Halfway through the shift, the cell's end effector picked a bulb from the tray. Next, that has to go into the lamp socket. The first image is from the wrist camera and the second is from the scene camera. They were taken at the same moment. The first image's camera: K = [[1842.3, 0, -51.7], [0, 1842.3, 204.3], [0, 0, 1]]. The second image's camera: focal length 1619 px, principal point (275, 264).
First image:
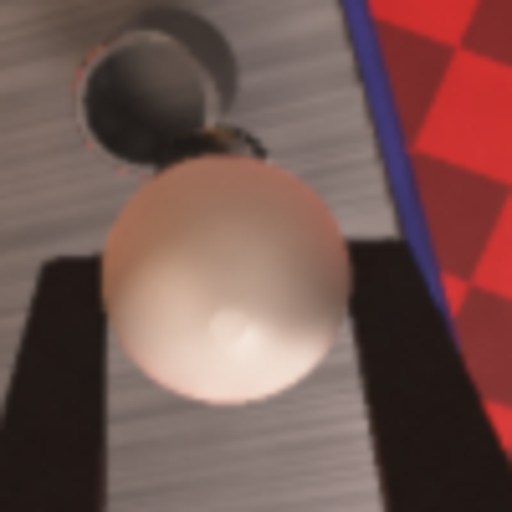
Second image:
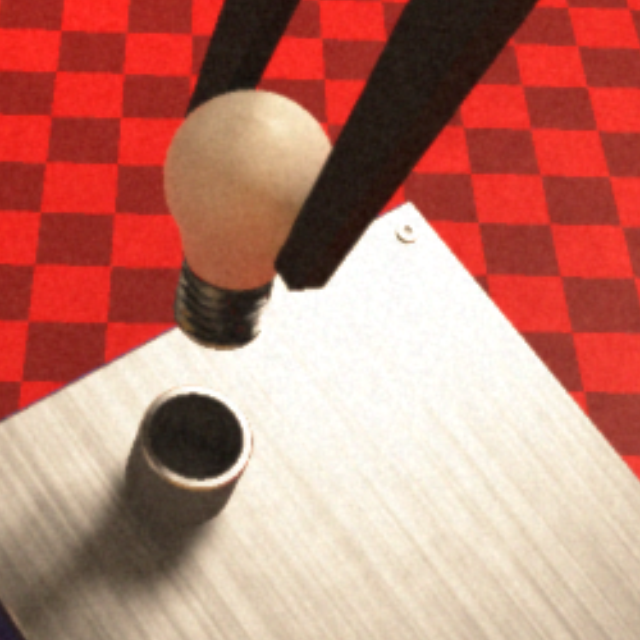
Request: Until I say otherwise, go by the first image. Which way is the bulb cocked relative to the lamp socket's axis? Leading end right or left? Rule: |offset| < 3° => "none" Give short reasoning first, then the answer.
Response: Leading end at (215, 182)
30 mm back along its center line: (225, 282)
If it were straight, that would be at (160, 271)
The difference has a component of 64.0 px right
At about 10.5 px/mm, that's 64.0 / 10.5 = 6.1 mm
Its tail end leans asin(6.1 / 30) = 12° that way, so its leading end points left
=> left

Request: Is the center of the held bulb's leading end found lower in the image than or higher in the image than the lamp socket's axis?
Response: lower

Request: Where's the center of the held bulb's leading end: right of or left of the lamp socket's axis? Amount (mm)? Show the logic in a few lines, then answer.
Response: Leading end at (215, 182), lamp socket at (143, 105)
Gap along the axis ≈ 15.5 mm
Pushed straight in, it lands at (238, 144)
Its miss has a component of 95.9 px right
Scale that way ≈ 8.42 px/mm
Offset = 95.9 / 8.42 = 11.4 mm
=> right, 11.4 mm

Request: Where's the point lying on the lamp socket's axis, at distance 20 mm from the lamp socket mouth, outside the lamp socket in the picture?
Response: (105, 150)

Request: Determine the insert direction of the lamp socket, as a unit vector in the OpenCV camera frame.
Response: [0.30, -0.29, 0.91]

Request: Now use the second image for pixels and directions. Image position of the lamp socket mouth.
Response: (197, 435)

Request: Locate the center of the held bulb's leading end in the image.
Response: (218, 317)

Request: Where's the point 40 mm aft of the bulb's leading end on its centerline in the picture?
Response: (263, 117)

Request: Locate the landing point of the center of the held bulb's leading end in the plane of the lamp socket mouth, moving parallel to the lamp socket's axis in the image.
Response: (198, 365)
